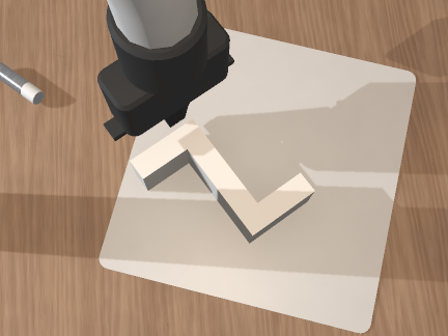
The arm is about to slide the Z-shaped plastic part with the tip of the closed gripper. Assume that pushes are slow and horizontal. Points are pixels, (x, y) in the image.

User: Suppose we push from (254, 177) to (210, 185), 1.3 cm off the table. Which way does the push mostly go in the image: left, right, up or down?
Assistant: left

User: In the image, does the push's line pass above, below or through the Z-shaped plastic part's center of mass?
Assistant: Through it

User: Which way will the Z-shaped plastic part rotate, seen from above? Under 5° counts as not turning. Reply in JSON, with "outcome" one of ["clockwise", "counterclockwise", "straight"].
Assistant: {"outcome": "straight"}
